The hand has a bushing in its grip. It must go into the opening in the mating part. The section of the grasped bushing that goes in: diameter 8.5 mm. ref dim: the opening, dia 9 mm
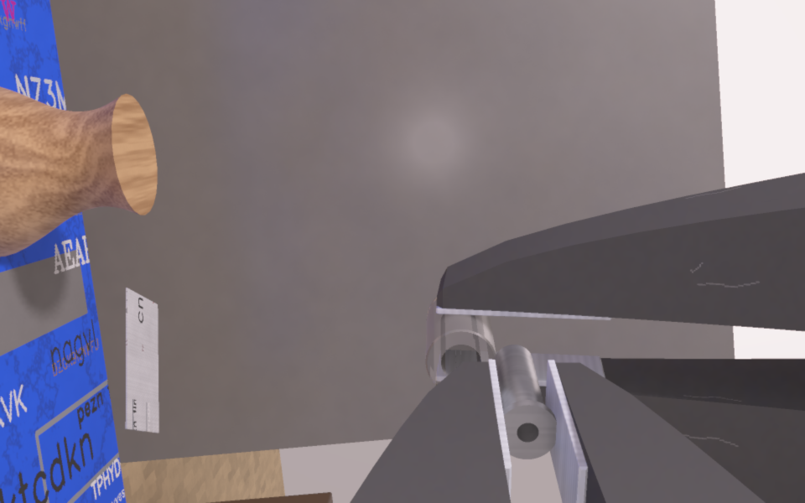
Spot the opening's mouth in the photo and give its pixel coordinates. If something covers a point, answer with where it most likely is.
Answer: (461, 362)

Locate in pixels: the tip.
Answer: (513, 362)

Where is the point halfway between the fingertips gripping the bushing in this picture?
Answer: (519, 393)

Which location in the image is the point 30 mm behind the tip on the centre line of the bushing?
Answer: (527, 431)

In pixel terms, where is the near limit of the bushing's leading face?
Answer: (511, 344)

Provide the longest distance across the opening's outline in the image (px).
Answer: 40 px

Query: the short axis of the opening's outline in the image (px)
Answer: 36 px

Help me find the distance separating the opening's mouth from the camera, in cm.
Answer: 19.1 cm

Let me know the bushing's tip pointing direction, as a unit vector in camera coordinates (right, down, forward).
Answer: [0.03, -0.31, 0.95]

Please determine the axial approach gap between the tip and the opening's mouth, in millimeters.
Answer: 2 mm

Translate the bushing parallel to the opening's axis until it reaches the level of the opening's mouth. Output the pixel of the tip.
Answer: (512, 358)
